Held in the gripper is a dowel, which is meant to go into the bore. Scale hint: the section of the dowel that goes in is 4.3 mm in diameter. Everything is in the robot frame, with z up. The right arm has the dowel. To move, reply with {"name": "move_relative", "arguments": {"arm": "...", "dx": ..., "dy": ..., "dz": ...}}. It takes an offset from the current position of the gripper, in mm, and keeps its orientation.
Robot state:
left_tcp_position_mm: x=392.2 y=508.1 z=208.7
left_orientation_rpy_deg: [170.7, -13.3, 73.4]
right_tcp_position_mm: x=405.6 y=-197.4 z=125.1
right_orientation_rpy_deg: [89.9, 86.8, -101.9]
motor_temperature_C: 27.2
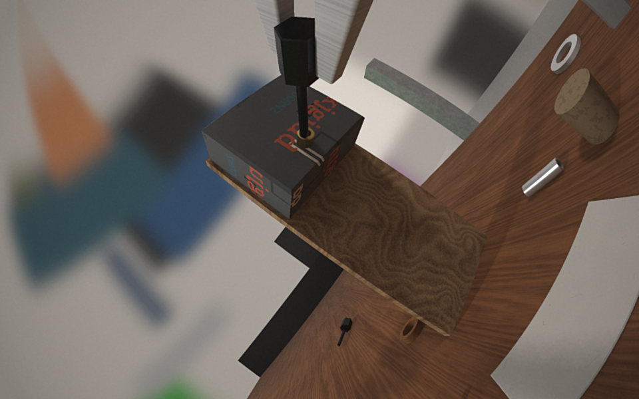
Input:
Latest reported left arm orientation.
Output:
[170.7, -13.3, 73.4]
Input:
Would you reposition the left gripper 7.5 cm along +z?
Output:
{"name": "move_relative", "arguments": {"arm": "left", "dx": 0.0, "dy": 0.0, "dz": 75.0}}
